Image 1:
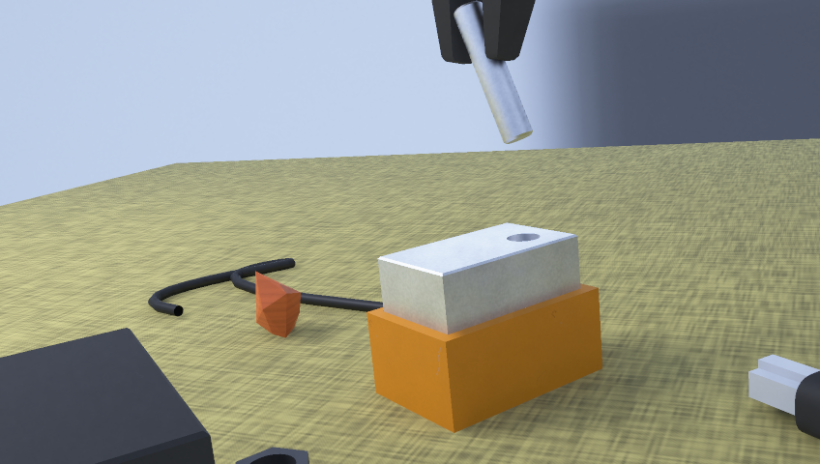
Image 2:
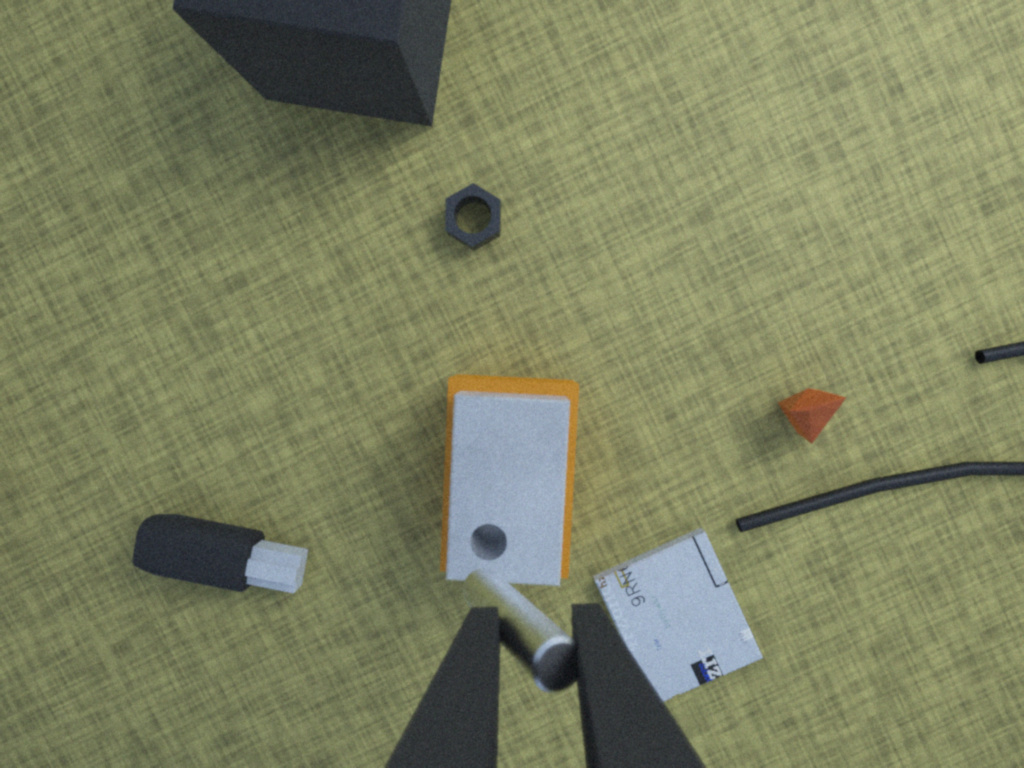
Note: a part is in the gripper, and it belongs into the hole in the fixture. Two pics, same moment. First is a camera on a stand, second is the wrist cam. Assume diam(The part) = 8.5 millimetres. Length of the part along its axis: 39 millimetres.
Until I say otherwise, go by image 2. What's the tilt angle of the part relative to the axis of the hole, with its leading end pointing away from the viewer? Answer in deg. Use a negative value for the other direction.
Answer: 7

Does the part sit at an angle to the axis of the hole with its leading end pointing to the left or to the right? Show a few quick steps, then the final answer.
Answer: Leading end at (481, 587)
30 mm back along its center line: (536, 643)
If it were straight, that would be at (468, 659)
The difference has a component of 65.1 px to the right
At about 6.21 px/mm, that's 65.1 / 6.21 = 10.5 mm
Its tail end leans asin(10.5 / 30) = 20° that way, so its leading end points to the left
So: Left

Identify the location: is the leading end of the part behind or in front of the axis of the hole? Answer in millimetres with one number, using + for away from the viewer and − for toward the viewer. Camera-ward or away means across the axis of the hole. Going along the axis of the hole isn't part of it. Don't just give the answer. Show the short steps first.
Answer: Image 2: leading end at (481, 587), hole at (488, 542)
Image 1: leading end at (519, 139), hole at (523, 237)
Let g be the gap along the axis, d the offset away from image 2's camera, and s the offset to the right in image 2
s ≈ 0.1 mm
In image 2 it looks 9.2 mm out along the axis: 0.3 g + 0.95 d = 9.2
In image 1 it looks 26.7 mm out along the axis: 0.97 g + 0.13 d + 0.19 s = 26.7
Solving: g = 27.4 mm, d = 1.0 mm
So: 1.0

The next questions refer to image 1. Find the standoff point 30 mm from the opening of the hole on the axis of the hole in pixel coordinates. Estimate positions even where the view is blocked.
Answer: (515, 129)

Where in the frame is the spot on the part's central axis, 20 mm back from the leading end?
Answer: (492, 71)

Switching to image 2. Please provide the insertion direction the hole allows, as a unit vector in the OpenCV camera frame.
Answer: [0.02, -0.06, 1.00]

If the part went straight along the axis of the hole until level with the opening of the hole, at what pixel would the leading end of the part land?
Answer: (488, 545)

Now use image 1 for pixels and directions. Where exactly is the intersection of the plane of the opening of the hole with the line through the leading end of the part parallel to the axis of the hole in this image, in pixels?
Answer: (526, 236)

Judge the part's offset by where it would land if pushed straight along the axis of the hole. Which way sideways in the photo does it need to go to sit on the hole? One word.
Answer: left

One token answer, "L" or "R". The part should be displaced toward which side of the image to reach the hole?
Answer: L

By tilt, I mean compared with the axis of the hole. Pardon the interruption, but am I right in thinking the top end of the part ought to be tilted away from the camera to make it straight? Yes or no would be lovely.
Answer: No

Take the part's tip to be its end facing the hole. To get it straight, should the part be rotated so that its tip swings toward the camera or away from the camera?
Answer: Away from the camera
